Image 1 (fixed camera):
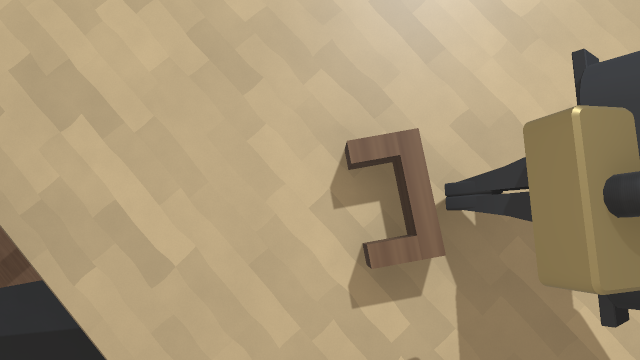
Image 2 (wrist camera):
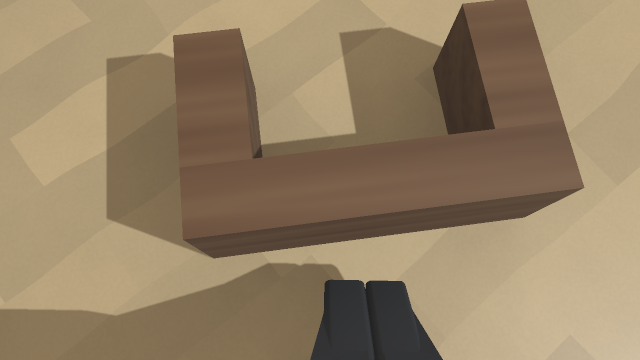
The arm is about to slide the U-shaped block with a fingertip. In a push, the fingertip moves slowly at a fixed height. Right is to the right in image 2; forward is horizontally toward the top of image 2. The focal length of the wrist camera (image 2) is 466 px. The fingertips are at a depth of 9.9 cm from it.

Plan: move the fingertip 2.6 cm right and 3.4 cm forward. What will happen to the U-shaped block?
It slides, and turns counterclockwise by about 20° (seen from above).

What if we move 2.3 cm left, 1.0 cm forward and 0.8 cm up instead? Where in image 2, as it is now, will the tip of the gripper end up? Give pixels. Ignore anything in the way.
[251, 252]

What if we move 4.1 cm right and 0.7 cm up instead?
[573, 304]
